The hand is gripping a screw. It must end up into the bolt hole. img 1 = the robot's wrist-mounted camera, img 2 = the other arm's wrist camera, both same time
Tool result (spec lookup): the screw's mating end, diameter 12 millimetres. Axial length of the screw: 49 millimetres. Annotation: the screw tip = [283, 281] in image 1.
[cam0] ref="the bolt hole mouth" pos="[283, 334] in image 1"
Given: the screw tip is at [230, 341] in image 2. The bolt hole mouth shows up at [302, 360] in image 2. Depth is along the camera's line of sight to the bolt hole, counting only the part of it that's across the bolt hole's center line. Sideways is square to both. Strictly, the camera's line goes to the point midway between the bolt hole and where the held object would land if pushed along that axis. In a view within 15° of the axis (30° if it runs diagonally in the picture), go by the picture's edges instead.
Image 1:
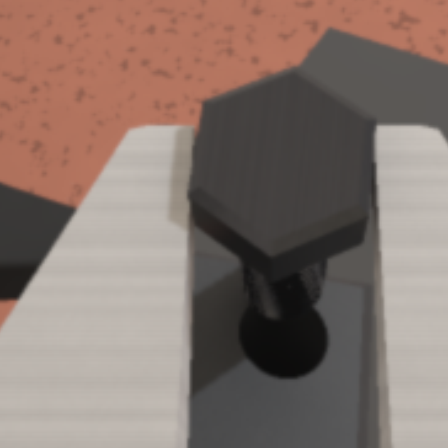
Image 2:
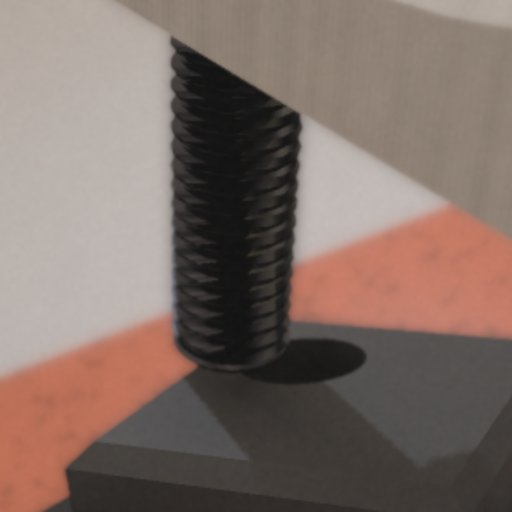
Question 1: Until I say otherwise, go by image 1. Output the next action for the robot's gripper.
Swing the screw's rear end 6° to the right and 16° further from the camera, pivoting on its leading end. Shift the screw 3.2 mm to the right and 6.7 mm nearer to the camera. Then guide it straight in.
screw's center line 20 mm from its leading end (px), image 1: [283, 238]
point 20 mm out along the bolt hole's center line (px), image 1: [316, 267]
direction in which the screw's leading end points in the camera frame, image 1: [0.00, 0.47, 0.88]
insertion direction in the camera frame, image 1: [-0.21, 0.64, 0.74]
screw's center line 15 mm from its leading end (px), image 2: [234, 210]
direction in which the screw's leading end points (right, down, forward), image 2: [-0.14, 0.77, 0.62]
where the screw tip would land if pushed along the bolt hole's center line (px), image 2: [232, 357]
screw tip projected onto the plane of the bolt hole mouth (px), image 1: [281, 286]
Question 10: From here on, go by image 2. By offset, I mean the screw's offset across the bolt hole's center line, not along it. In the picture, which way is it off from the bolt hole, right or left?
left
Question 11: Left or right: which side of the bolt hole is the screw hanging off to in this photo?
left
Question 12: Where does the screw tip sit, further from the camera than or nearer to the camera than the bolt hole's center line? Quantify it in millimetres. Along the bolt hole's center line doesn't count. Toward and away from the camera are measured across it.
further, 2.5 mm
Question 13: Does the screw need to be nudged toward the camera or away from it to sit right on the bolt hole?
Toward it
